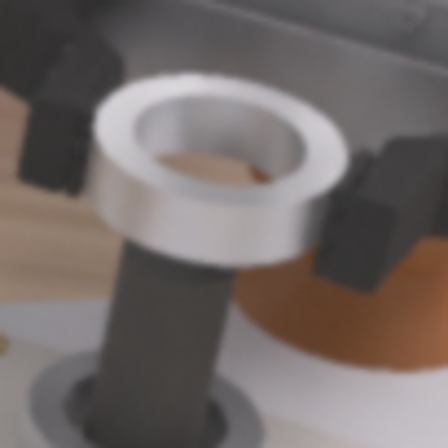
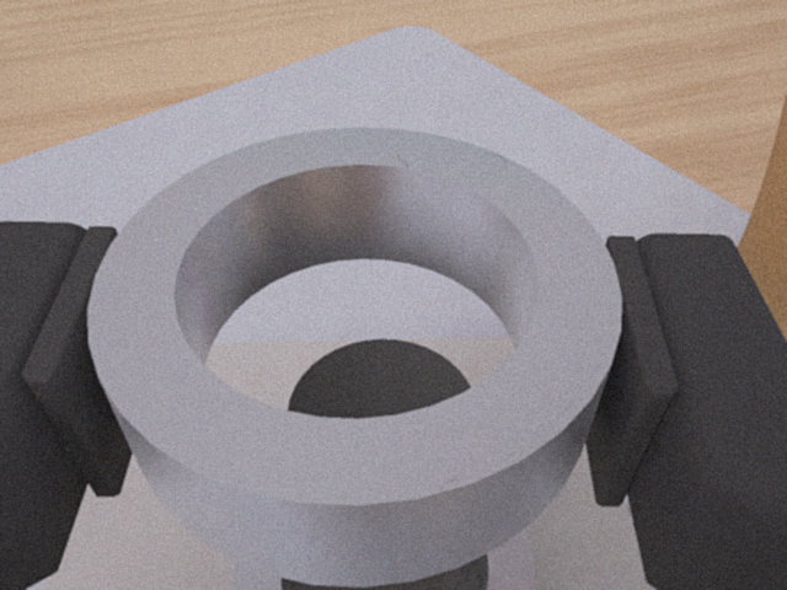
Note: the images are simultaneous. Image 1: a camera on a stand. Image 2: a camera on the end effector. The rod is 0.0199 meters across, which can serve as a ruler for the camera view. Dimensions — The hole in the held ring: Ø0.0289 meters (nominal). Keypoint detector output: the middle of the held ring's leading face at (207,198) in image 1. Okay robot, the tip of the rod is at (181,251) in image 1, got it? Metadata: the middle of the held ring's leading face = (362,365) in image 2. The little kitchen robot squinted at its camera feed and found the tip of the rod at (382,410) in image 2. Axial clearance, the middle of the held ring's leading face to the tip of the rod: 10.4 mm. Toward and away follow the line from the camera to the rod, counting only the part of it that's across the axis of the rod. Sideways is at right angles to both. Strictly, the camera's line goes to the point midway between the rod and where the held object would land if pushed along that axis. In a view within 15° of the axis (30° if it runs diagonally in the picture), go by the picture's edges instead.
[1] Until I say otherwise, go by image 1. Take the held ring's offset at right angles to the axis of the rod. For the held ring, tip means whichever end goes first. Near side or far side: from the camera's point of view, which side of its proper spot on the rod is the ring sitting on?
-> Far side

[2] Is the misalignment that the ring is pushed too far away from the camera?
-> Yes

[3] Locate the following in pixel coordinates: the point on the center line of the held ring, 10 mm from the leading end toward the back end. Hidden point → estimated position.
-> (217,149)

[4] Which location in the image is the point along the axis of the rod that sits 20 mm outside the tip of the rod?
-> (202,155)

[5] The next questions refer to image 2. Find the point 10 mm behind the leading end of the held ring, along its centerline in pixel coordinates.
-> (359,288)

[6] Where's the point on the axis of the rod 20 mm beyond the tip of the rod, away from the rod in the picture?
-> (380,270)

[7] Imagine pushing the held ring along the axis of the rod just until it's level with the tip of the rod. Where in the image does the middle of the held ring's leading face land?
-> (365,430)

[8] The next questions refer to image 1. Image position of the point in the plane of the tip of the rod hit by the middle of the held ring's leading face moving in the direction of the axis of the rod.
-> (195,247)
